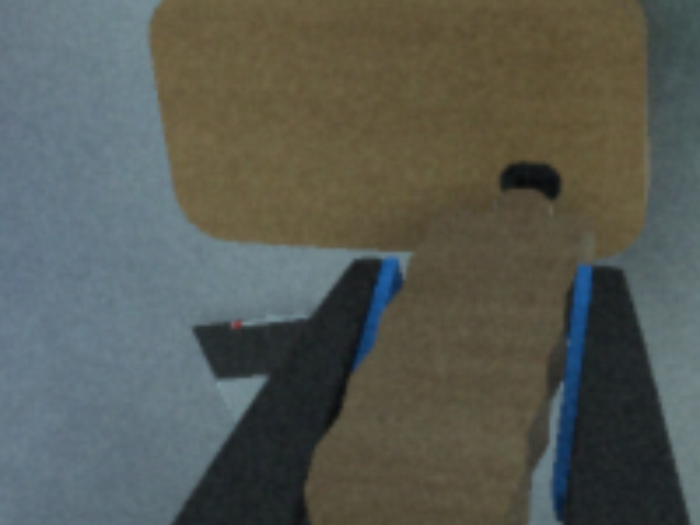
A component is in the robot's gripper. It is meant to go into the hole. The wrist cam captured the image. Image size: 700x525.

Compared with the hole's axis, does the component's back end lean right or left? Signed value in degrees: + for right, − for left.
-2.3
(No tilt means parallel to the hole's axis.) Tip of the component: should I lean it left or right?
Left.
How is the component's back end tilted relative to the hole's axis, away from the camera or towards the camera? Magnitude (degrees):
0.8 deg away
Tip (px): (524, 207)
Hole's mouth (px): (530, 183)
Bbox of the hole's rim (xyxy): [501, 163, 559, 203]
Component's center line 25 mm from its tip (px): (485, 311)
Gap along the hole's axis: 0.41 cm
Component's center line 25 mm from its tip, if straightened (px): (494, 311)
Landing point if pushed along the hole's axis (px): (528, 192)
